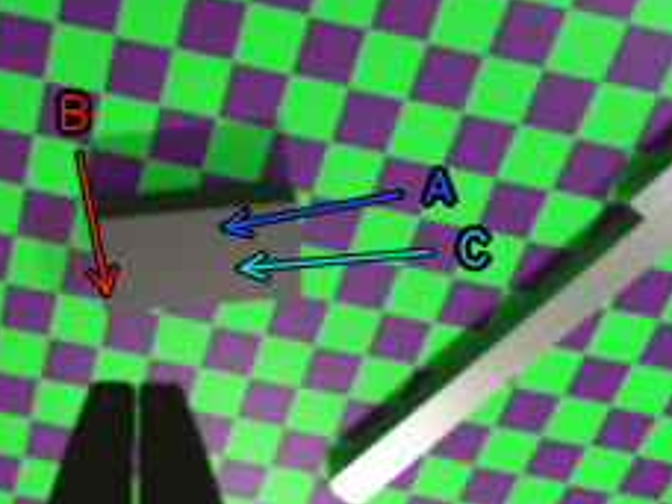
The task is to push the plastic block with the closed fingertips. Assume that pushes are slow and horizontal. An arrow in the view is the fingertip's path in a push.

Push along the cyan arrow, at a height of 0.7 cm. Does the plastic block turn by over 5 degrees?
Yes
